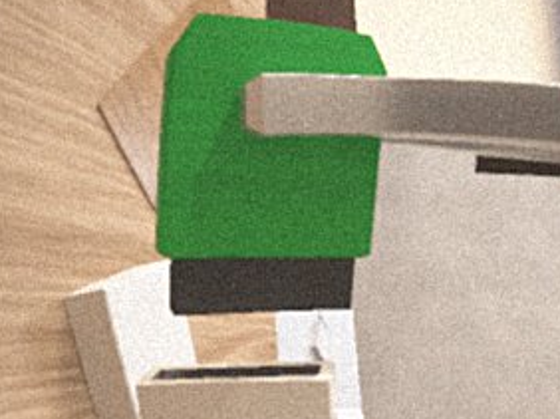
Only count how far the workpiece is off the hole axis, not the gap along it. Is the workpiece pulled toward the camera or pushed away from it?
pulled
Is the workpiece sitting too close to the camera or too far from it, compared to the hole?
Too close
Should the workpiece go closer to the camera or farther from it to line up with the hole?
Farther
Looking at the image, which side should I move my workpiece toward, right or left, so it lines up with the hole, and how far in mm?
Left, 5.4 mm
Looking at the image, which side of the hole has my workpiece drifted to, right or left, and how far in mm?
Right, 5.4 mm
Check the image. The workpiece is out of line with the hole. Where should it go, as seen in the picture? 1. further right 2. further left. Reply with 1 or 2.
2
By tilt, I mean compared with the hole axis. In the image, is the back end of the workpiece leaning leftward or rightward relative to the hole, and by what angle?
Rightward, 6°
